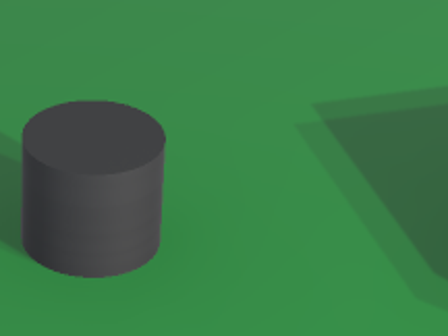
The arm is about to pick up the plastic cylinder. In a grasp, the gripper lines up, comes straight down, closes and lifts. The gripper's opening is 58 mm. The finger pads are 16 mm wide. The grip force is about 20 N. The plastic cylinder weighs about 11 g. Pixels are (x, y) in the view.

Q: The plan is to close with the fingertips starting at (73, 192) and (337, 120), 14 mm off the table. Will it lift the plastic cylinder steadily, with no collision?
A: No.
